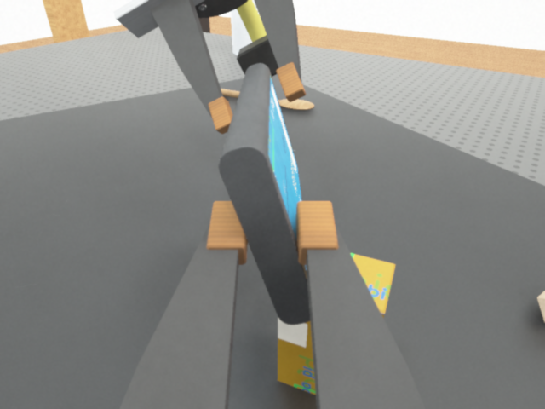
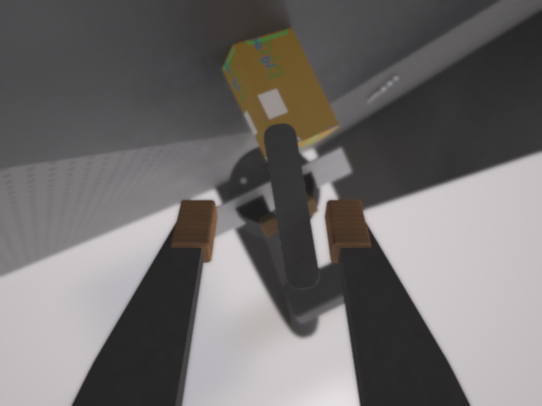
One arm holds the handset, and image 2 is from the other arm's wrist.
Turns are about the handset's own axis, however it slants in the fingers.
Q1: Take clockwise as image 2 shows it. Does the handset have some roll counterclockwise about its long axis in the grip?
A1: no
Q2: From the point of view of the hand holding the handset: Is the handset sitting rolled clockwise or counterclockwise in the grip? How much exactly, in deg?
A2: 16.7° counterclockwise
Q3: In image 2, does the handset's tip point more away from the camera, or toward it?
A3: toward
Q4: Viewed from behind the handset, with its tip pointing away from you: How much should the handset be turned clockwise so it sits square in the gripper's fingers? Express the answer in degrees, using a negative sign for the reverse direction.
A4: 16.7
